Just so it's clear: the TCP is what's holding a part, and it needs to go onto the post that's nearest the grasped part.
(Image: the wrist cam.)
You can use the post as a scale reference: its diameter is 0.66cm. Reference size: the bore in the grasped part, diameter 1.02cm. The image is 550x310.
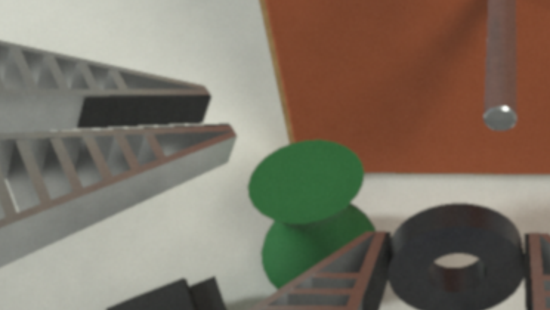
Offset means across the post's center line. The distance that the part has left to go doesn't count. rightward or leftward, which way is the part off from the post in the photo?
leftward
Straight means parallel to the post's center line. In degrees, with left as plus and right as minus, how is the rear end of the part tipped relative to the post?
-5°
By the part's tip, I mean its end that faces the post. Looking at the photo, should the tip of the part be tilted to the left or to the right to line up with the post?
To the right.
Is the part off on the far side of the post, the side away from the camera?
Yes
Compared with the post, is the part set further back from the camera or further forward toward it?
Further back
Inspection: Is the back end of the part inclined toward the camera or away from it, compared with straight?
The back end is inclined 2° toward the camera.
